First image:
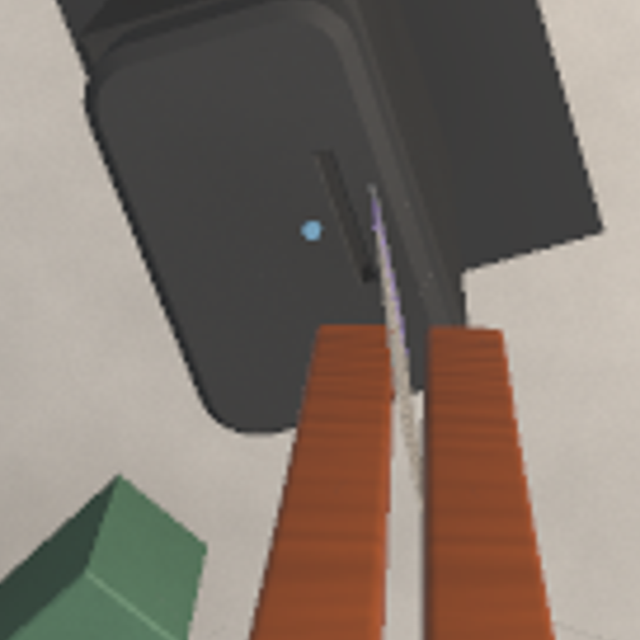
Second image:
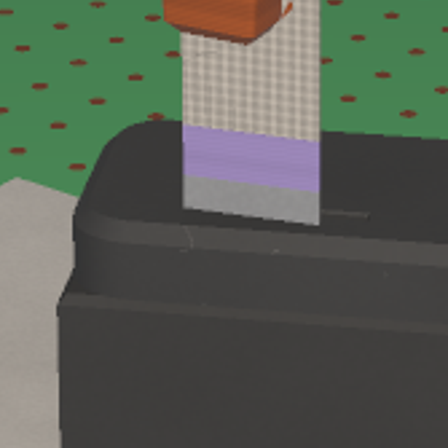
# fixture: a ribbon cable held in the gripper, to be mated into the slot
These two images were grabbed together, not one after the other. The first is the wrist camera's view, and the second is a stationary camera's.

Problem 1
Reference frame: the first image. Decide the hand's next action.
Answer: Swing the ribbon cable's rear end 4 deg left, pivoting on its tip. Roll it 6 deg counterclockwise, as seen from its rear end. Move the ribbon cable 4.3 mm left and 2.7 mm closer to the camera. Then slide it straight in.

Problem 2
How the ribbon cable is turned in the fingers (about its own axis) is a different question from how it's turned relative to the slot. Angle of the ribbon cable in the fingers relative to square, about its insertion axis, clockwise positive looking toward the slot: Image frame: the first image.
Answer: -12°

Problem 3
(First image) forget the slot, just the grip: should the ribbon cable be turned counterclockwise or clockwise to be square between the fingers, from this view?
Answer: clockwise
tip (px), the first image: [385, 247]
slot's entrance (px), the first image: [346, 219]
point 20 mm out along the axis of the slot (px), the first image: [337, 316]
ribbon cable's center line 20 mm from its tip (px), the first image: [397, 344]
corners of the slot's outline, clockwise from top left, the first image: [316, 155], [329, 151], [375, 280], [361, 284]
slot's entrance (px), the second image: [293, 211]
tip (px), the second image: [251, 215]
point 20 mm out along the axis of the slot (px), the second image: [295, 39]
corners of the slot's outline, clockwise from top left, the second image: [221, 203], [367, 214], [366, 220], [219, 209]
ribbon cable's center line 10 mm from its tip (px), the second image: [251, 132]
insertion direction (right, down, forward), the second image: [-0.01, 0.88, 0.48]
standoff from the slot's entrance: 0.8 mm
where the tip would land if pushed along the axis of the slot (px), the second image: [251, 221]
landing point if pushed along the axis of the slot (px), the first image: [385, 243]
